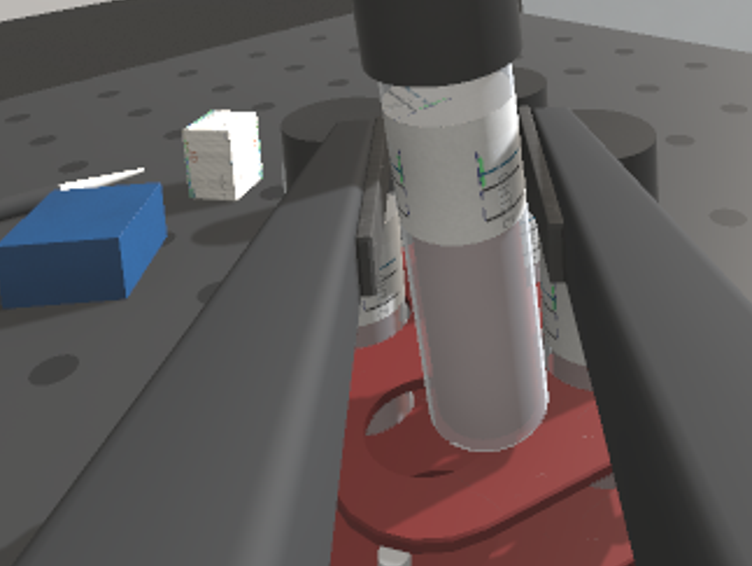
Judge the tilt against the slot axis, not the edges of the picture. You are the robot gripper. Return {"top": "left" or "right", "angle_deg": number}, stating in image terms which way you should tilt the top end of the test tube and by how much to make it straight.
{"top": "right", "angle_deg": 4}

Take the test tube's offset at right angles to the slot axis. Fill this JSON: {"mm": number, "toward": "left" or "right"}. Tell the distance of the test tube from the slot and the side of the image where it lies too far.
{"mm": 11.2, "toward": "right"}

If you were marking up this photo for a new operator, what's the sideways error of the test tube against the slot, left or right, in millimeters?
Right, 11.2 mm

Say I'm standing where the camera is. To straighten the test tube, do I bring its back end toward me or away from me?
Away

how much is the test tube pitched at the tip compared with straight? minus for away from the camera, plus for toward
-6°

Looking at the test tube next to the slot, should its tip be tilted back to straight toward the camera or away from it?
Its tip should be tilted back toward the camera.
